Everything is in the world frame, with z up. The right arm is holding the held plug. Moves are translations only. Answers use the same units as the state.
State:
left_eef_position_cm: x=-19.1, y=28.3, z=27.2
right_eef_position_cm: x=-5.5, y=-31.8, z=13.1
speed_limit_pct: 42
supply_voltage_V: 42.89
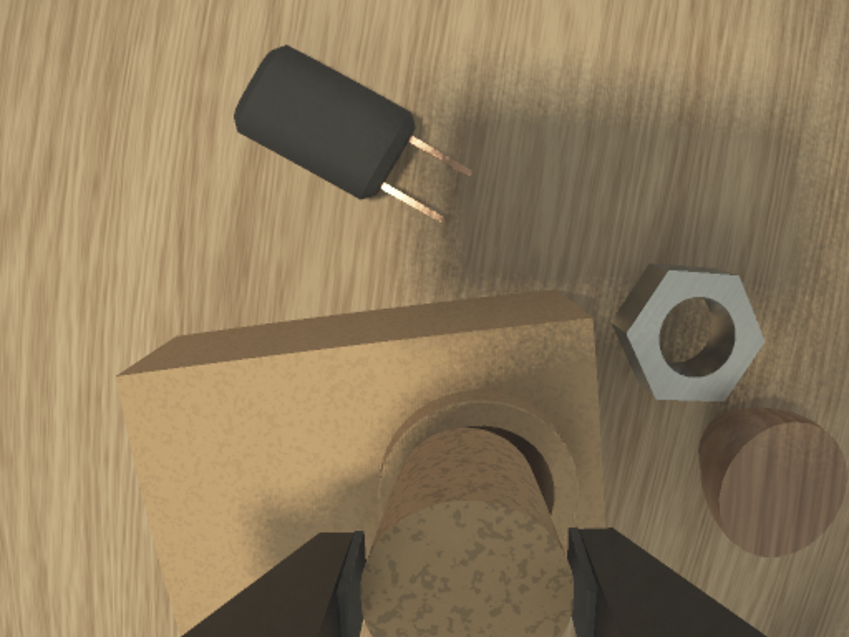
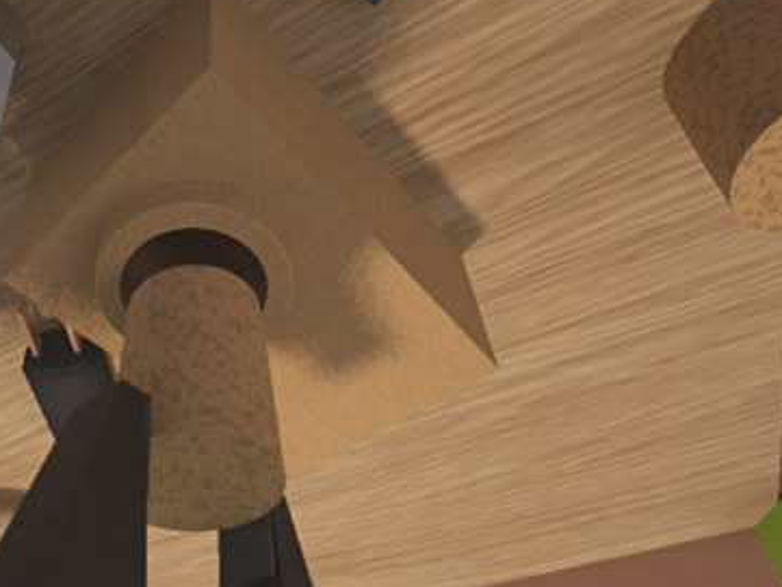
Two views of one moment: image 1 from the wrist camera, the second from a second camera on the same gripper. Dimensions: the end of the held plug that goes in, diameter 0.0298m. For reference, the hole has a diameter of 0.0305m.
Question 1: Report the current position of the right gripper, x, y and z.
x=-5.5, y=-31.8, z=13.1

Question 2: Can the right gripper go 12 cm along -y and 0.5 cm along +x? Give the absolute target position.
x=-5.0, y=-43.8, z=13.1
